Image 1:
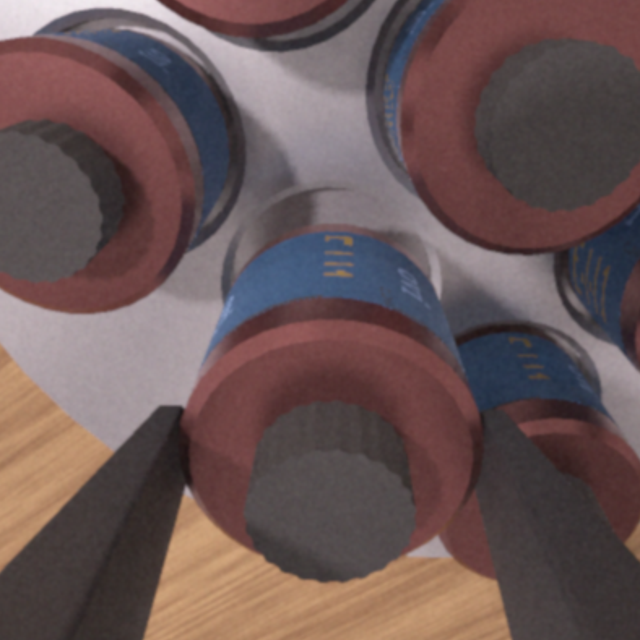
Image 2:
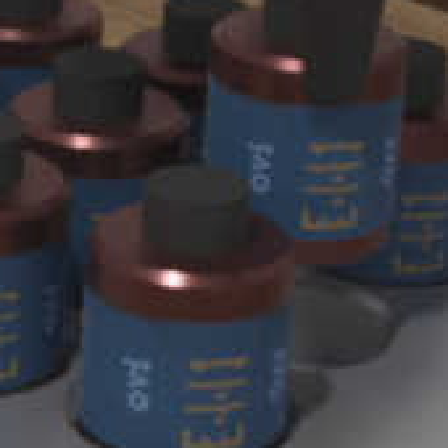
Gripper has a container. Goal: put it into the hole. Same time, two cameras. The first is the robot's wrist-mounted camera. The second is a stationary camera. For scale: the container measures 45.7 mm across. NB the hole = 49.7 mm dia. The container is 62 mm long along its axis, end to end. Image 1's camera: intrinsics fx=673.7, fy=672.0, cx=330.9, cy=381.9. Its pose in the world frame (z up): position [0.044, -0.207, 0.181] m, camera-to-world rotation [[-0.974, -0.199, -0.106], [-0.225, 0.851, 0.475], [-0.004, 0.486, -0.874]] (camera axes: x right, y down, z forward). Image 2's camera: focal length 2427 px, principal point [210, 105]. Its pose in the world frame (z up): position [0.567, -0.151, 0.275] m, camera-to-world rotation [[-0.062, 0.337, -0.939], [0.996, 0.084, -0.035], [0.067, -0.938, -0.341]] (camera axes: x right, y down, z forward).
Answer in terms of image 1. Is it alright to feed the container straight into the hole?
Yes. It's lined up and straight, so slide it straight in.
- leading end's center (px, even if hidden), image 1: [332, 326]
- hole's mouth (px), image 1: [330, 292]
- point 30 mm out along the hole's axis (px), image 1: [330, 345]
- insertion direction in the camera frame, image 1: [0.00, -0.49, 0.87]
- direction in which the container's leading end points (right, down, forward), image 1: [0.01, -0.49, 0.87]
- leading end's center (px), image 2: [293, 231]
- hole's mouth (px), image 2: [291, 320]
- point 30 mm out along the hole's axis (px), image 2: [301, 206]
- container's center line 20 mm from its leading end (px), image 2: [300, 154]
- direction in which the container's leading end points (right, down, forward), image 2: [-0.07, 0.94, 0.34]
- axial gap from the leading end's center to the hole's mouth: 23.1 mm
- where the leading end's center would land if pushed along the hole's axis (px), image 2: [286, 319]
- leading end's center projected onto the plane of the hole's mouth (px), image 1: [333, 287]

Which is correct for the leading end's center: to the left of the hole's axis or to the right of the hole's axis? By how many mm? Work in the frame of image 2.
1.4 mm left

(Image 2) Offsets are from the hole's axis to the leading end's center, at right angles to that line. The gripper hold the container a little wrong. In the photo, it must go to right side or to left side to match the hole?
Right side

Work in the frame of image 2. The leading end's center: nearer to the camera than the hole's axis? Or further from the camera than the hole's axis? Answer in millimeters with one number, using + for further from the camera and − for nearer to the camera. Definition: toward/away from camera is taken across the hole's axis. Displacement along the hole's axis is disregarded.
0.2
